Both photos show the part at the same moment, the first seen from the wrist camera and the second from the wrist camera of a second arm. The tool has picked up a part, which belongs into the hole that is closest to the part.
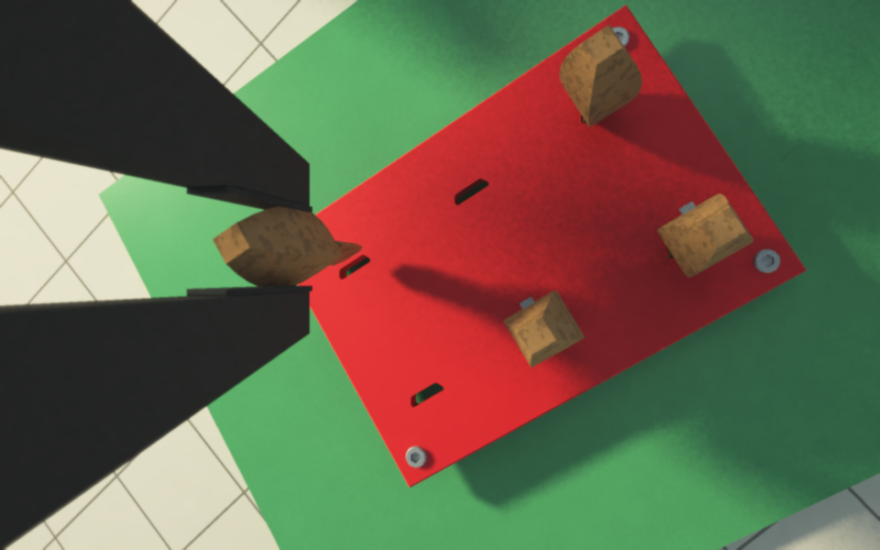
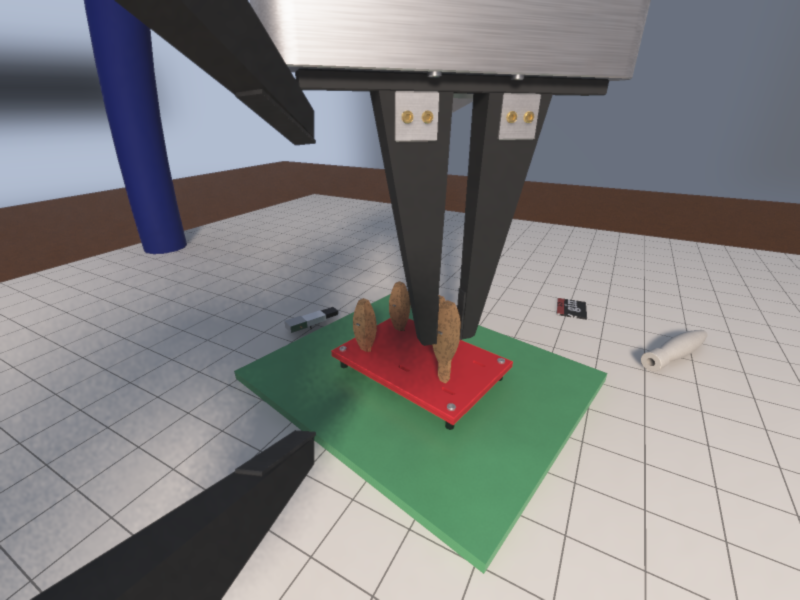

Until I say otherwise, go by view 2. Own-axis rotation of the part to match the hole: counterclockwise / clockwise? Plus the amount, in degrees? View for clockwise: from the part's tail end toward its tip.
0.2 deg counterclockwise

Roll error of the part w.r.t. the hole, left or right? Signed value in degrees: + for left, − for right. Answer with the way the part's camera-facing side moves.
0.2

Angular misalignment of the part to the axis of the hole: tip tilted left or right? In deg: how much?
0.5 deg left

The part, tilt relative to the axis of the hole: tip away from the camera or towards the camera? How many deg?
0.7 deg towards

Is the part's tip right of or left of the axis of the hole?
left

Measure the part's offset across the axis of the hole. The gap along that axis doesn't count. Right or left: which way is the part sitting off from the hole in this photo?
left

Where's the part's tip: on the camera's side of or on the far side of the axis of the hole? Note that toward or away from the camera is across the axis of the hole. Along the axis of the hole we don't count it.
far side

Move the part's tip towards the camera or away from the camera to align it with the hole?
towards
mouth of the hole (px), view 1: [353, 266]
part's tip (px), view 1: [352, 254]
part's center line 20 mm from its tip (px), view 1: [314, 250]
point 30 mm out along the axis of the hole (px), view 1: [294, 262]
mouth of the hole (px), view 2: [448, 391]
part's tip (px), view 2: [442, 381]
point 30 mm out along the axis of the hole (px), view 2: [451, 346]
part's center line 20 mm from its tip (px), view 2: [445, 351]
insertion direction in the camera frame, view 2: [0.00, 0.89, 0.46]
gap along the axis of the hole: 5.8 mm
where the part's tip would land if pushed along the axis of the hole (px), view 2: [442, 389]
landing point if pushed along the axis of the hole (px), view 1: [361, 255]
